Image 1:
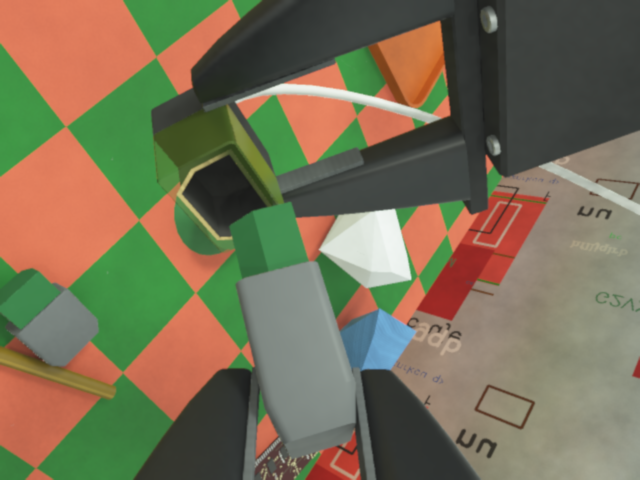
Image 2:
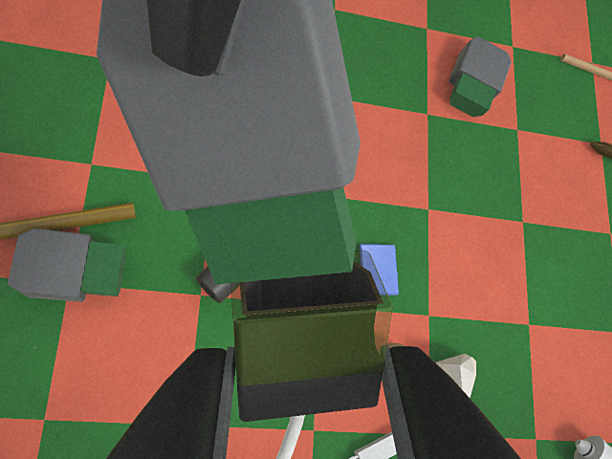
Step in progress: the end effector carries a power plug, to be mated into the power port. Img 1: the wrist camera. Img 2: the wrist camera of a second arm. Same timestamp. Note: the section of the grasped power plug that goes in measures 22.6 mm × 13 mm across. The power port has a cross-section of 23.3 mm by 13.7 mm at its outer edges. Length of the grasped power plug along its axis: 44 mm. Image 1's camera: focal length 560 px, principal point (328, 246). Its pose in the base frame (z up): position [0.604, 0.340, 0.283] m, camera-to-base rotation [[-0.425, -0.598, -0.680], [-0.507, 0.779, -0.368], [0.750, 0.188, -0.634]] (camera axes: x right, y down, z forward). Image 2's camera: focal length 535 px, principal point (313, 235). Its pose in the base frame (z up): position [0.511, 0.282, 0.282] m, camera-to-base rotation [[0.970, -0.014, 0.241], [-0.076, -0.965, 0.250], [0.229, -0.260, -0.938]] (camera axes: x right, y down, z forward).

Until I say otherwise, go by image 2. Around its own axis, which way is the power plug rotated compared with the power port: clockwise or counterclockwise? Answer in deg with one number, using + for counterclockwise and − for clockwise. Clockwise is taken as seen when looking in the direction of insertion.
-18
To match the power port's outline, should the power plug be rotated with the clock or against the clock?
against
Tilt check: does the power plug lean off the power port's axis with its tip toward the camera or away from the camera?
Toward
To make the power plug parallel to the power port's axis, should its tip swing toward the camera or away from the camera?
Away
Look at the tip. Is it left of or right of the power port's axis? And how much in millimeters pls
3.3 mm left
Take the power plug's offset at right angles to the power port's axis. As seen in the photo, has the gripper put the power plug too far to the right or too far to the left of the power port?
It has put it too far to the left.
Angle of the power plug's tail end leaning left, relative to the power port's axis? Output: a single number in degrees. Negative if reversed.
+15
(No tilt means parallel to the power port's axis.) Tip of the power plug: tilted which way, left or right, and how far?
15° to the right
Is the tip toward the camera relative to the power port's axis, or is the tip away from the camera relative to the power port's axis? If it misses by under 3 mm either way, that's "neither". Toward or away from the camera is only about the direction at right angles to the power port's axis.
Toward
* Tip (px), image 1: (264, 235)
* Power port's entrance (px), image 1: (228, 203)
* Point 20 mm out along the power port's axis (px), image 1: (242, 269)
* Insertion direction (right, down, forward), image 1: [-0.26, -0.71, 0.66]
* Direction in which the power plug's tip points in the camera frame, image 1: [-0.28, -0.86, 0.44]
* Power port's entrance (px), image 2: (307, 282)
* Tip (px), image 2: (289, 255)
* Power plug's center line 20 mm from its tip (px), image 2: (255, 146)
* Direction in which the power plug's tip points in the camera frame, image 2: [0.23, 0.82, 0.52]
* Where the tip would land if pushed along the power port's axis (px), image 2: (288, 301)
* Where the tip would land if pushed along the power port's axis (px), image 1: (256, 204)
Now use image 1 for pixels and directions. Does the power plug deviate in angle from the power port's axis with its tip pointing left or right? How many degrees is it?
1° left
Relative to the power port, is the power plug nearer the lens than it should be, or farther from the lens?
Farther
